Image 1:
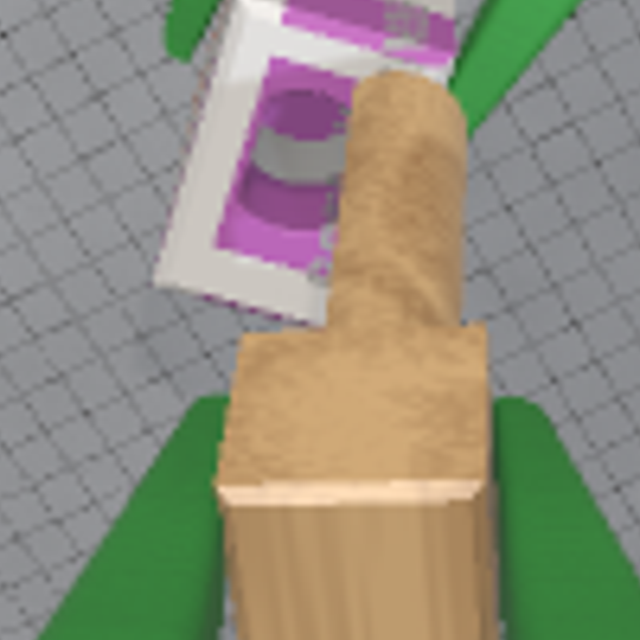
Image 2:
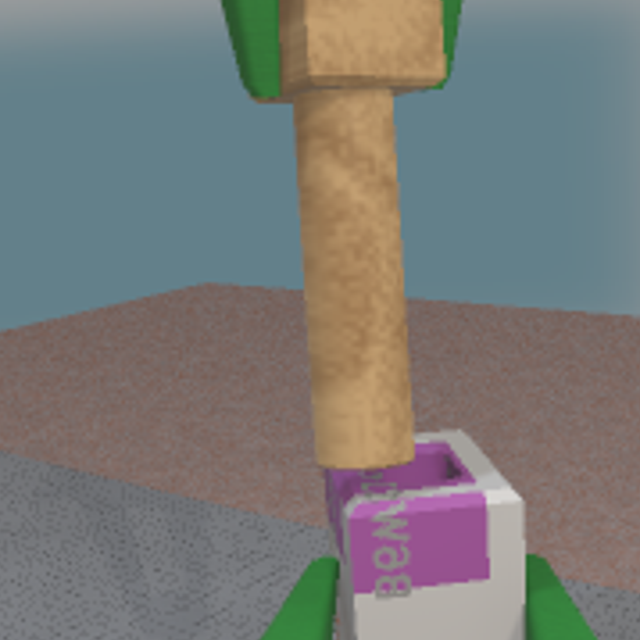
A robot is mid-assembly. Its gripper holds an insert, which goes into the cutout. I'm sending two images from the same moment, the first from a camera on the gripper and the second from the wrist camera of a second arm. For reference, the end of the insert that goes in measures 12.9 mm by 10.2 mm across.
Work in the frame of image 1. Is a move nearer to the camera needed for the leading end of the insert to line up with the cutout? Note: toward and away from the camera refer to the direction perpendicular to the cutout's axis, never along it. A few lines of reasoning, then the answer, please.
Image 1: tip at (398, 130), cutout at (299, 163)
Image 2: tip at (368, 461), cutout at (419, 466)
Let g be the gap along the axis, d the offset away from image 1's camera, and s the offset to the right in image 1
s ≈ 9.2 mm
In image 1 it looks -4.0 mm out along the axis: 0.42 g + 0.91 d - 0.05 s = -4.0
In image 2 it looks 1.0 mm out along the axis: 0.96 g + 0.26 d - 0.11 s = 1.0
Solving: g = 3.6 mm, d = -5.6 mm
Answer: No

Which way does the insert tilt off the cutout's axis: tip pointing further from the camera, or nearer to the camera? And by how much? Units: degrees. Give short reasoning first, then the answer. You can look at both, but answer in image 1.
If it were straight, the insert would be seen about 24° from end-on
It's seen about 29° from end-on
Its rear end leans 29 - 24 = 5° further from the camera, so its tip points nearer to the camera
Answer: Nearer, 5°

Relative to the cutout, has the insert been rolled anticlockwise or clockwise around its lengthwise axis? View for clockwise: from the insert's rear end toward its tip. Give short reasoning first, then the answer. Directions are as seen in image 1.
Across its tip, its midline runs from (344, 132) to (452, 128)
Matched to the cutout, that would run from (346, 115) to (450, 145)
So it's rolled about 21° anticlockwise
Answer: Anticlockwise

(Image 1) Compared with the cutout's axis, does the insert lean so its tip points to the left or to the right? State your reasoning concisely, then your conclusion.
Tip at (398, 130)
50 mm back along its center line: (371, 456)
If it were straight, that would be at (395, 402)
The difference has a component of 20.6 px to the left
At about 13.57 px/mm, that's 20.6 / 13.57 = 1.5 mm
Its rear end leans asin(1.5 / 50) = 2° that way, so its tip points to the right
Answer: Right

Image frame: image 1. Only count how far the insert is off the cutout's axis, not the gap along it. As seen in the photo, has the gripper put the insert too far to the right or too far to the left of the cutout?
It has put it too far to the right.

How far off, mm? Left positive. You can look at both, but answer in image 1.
-9.2 mm
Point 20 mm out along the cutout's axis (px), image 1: (289, 256)
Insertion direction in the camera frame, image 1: [0.01, -0.31, 0.95]
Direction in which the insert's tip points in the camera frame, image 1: [0.05, -0.40, 0.92]
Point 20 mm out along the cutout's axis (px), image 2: (411, 316)
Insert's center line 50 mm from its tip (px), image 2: (342, 57)
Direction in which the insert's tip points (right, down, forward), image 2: [0.06, 1.00, 0.05]
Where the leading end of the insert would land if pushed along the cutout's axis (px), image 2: (369, 488)
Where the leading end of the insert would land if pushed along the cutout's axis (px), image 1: (398, 115)

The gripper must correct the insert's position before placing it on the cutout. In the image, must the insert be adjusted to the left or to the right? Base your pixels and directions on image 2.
To the right

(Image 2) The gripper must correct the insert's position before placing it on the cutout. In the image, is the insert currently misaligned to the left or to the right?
To the left

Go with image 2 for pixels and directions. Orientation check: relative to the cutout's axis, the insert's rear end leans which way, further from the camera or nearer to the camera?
Further
